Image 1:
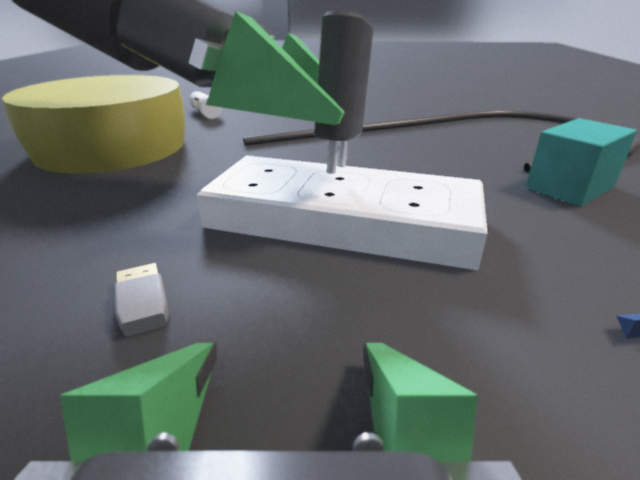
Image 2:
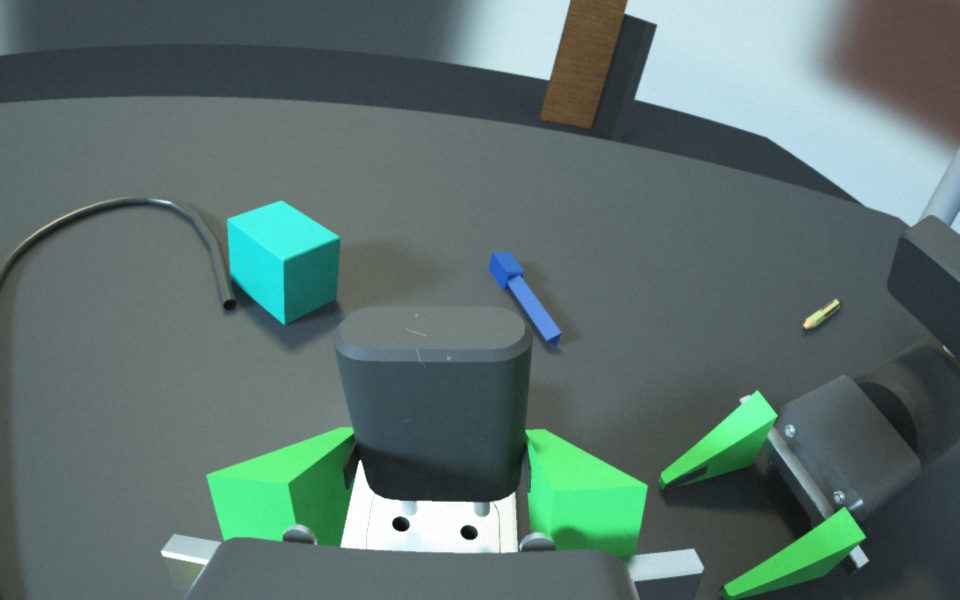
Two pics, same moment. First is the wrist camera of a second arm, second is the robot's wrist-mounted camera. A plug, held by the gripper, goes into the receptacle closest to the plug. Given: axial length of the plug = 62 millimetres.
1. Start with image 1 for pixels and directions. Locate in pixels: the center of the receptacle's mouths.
(334, 186)

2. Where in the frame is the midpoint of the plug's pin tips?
(336, 170)

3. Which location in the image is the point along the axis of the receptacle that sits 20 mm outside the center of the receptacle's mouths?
(335, 144)

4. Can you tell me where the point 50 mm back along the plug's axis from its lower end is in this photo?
(346, 50)

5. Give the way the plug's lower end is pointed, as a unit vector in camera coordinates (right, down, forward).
[-0.08, 0.94, 0.35]

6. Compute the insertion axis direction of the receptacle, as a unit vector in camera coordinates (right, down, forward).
[0.00, 0.86, 0.52]

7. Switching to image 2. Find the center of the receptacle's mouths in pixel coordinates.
(435, 528)

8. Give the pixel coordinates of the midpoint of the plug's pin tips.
(446, 511)

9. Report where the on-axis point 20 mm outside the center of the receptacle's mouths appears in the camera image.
(446, 490)

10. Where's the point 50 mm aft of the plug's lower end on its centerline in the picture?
(434, 372)

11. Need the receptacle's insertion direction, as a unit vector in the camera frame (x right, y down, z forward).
[-0.20, 0.80, 0.57]

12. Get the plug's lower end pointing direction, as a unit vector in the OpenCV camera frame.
[0.00, 0.83, 0.56]

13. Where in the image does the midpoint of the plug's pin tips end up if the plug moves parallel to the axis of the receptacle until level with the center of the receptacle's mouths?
(441, 526)

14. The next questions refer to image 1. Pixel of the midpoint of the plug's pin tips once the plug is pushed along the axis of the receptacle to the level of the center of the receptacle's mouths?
(335, 187)

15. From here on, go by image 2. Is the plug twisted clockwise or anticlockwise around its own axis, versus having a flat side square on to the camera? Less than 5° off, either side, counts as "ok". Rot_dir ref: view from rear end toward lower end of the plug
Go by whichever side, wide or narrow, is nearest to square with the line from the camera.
Clockwise

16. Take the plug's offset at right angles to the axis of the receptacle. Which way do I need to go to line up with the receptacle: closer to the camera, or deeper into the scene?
Closer to the camera.

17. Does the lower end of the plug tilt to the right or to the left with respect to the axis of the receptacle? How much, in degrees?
Right, 11.7°

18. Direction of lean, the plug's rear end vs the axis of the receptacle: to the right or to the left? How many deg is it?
Left, 11.7°

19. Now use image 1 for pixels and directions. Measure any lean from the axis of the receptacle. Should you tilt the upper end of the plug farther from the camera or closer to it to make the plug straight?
closer
